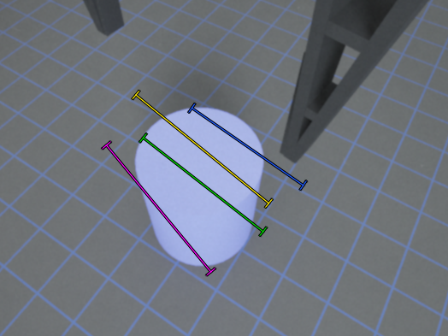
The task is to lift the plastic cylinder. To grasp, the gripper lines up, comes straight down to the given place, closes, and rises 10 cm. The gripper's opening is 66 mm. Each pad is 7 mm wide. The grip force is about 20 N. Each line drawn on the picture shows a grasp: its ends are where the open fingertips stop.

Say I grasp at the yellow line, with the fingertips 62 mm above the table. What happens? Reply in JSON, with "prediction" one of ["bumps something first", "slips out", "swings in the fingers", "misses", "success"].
{"prediction": "misses"}
